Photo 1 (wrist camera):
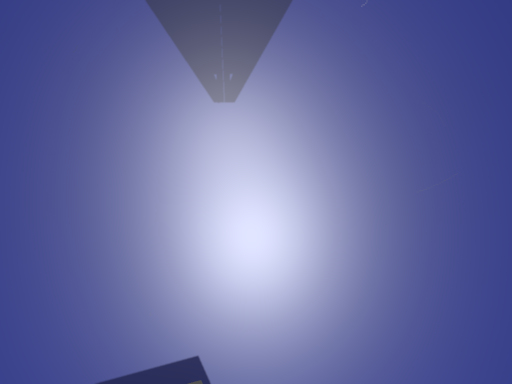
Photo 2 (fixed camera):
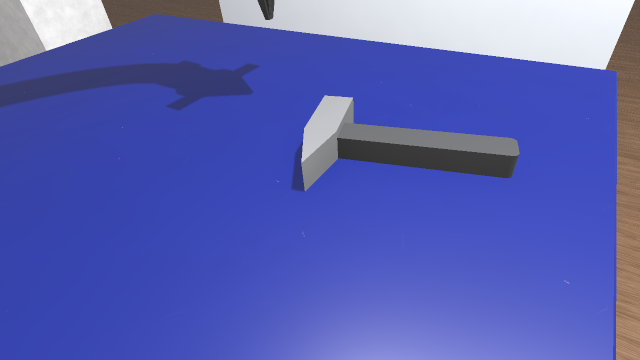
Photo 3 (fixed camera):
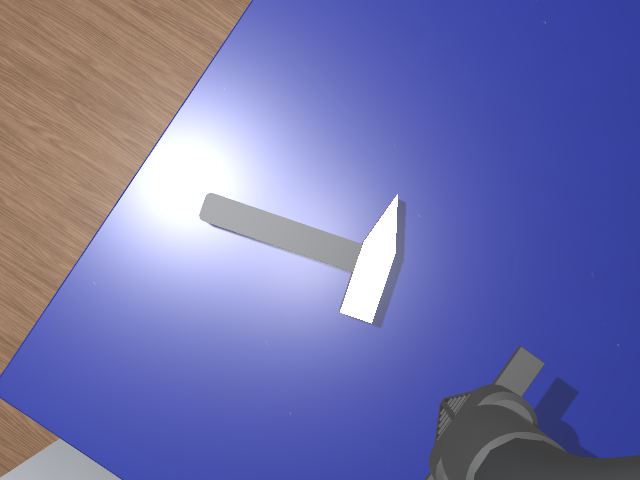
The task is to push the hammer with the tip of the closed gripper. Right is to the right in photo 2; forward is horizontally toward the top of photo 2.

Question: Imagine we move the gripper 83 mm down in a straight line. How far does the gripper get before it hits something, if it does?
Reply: All the way
